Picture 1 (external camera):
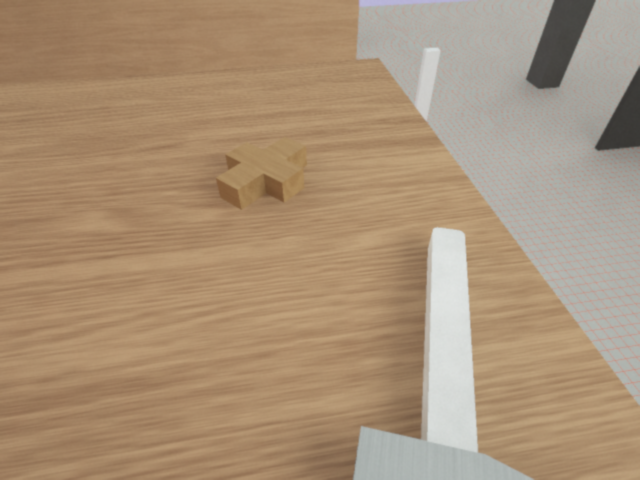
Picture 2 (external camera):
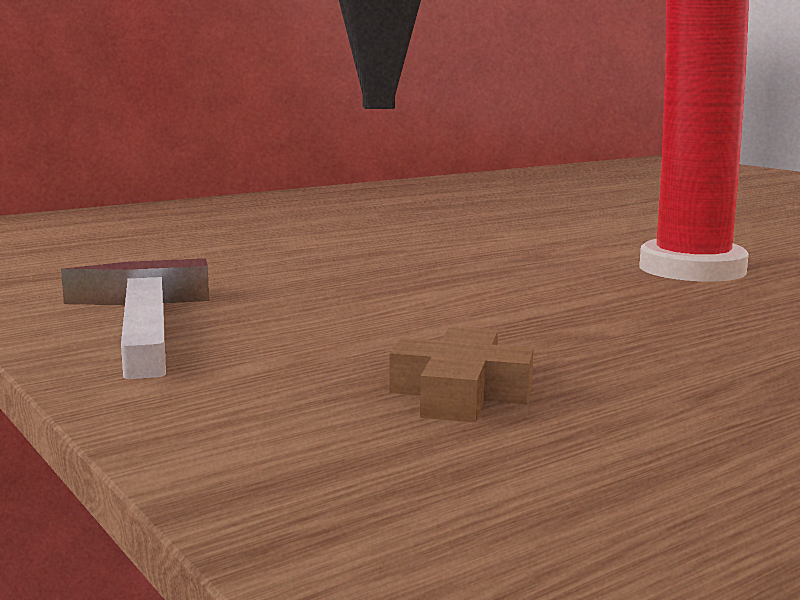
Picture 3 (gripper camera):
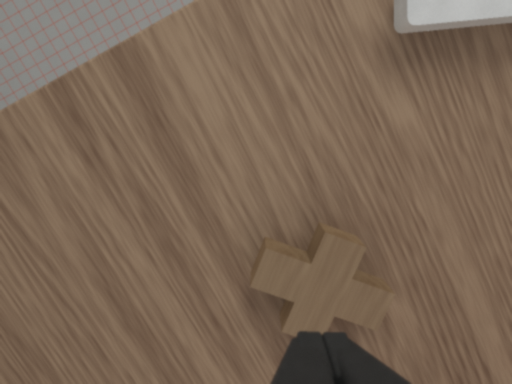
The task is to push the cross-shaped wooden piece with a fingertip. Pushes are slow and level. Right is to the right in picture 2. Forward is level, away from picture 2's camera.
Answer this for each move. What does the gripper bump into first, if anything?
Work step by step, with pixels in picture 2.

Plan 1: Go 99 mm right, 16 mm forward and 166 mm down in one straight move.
Path of the gripper's tip: (378, 108) to (559, 413)
Height above the table: 159 mm to -6 mm
After 160 mm, a finger hits the cross-shaped wooden piece at (515, 361).
Answer: The cross-shaped wooden piece
